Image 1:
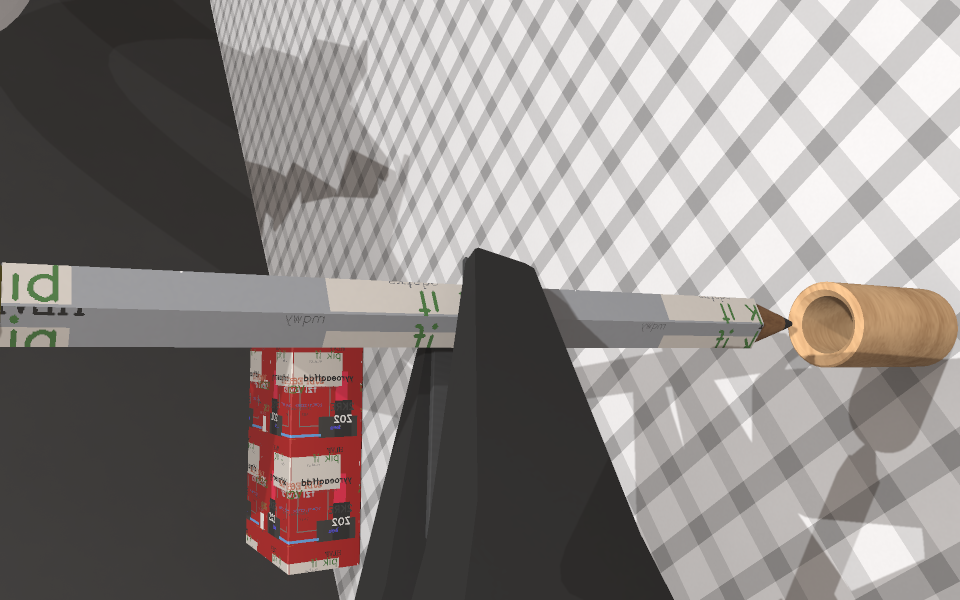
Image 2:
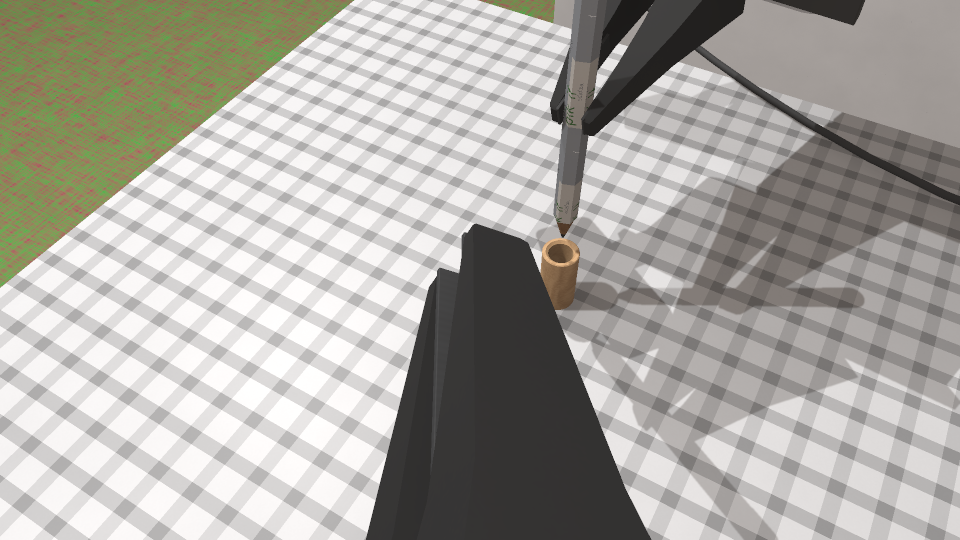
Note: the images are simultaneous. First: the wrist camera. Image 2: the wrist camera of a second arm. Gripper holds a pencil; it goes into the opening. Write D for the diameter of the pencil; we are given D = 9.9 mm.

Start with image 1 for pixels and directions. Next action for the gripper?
It's lined up and straight, so guide it straight in.
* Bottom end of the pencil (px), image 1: (790, 323)
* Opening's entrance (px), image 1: (822, 324)
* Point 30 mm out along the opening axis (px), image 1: (710, 320)
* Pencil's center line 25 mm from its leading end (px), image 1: (691, 321)
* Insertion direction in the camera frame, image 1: [0.85, 0.04, 0.52]
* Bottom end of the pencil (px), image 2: (562, 236)
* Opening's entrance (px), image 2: (561, 251)
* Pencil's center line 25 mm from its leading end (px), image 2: (567, 194)
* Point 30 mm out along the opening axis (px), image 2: (566, 202)
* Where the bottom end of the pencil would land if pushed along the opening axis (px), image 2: (561, 251)
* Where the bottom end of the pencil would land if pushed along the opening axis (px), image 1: (823, 324)
